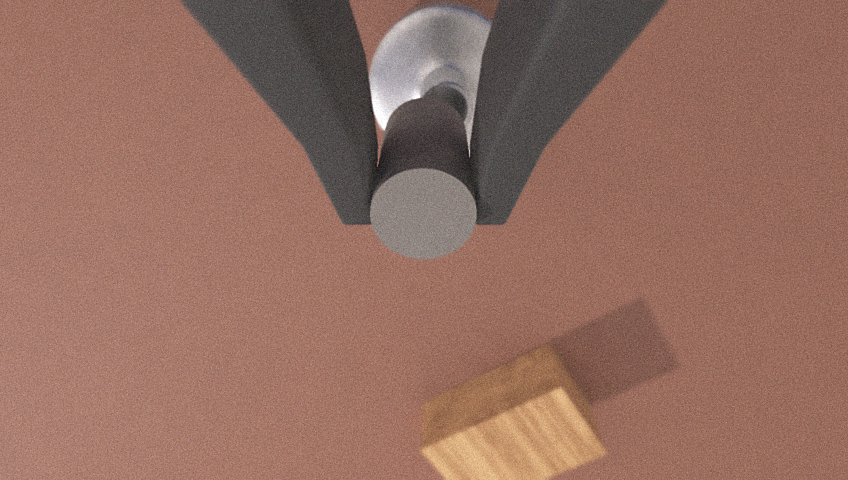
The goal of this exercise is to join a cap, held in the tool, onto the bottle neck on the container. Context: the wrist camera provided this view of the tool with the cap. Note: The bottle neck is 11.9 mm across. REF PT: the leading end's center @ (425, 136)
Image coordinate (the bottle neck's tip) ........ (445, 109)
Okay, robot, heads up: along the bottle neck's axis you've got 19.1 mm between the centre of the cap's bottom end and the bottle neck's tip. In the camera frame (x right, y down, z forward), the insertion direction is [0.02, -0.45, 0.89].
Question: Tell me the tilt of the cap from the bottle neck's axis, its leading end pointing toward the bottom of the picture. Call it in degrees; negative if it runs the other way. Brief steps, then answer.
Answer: Leading end at (425, 136)
20 mm back along its center line: (423, 189)
If it were straight, that would be at (422, 172)
The difference has a component of 16.9 px toward the bottom of the picture
At about 6.09 px/mm, that's 16.9 / 6.09 = 2.8 mm
Its back end leans asin(2.8 / 20) = 8° that way, so its leading end points toward the top of the picture
Answer: -8

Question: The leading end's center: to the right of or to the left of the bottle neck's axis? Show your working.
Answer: Leading end at (425, 136), bottle neck at (445, 109)
Gap along the axis ≈ 19.1 mm
Pushed straight on, it lands at (427, 112)
Its miss has a component of 18.7 px left
Scale that way ≈ 4.6 px/mm
Offset = 18.7 / 4.6 = 4.1 mm
Answer: left

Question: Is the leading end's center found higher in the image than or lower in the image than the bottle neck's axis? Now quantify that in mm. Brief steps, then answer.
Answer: Leading end at (425, 136), bottle neck at (445, 109)
Gap along the axis ≈ 19.1 mm
Pushed straight on, it lands at (427, 112)
Its miss has a component of 2.7 px toward the bottom of the picture
Scale that way ≈ 4.6 px/mm
Offset = 2.7 / 4.6 = 0.6 mm
Answer: 0.6 mm lower
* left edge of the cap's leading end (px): (384, 136)
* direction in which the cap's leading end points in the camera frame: [0.01, -0.57, 0.82]
